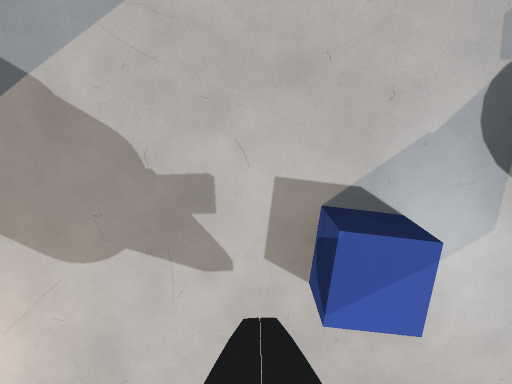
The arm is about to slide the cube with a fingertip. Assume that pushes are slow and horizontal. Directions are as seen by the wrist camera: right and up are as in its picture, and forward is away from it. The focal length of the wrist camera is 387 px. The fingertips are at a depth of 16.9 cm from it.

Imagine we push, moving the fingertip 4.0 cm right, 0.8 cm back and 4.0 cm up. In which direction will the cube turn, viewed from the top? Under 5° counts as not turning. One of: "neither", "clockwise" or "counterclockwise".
clockwise
